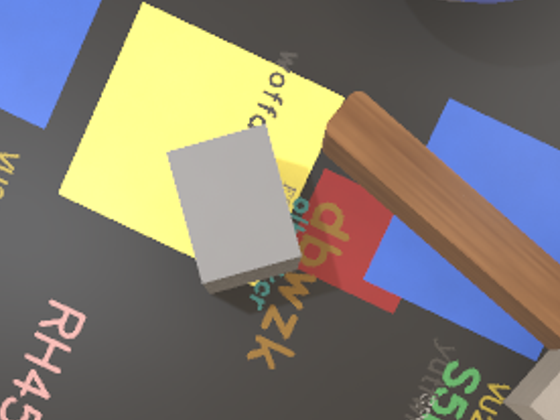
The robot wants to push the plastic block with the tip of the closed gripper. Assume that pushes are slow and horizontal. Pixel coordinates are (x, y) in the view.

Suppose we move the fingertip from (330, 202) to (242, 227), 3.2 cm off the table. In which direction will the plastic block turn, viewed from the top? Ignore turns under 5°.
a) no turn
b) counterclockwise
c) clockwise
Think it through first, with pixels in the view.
In the view, it goes mostly left.
The center of mass is at (235, 215). Projected to the push's height, it's at (234, 207).
The push's line passes below the center of mass.
Pushing left, below the center of mass, turns it clockwise.
Answer: c
